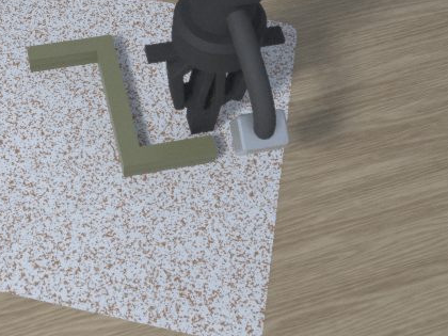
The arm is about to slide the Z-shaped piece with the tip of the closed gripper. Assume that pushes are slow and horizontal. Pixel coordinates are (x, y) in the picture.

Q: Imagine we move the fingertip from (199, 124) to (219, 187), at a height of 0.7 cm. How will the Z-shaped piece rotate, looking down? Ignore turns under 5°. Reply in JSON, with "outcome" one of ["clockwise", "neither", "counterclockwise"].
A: {"outcome": "clockwise"}
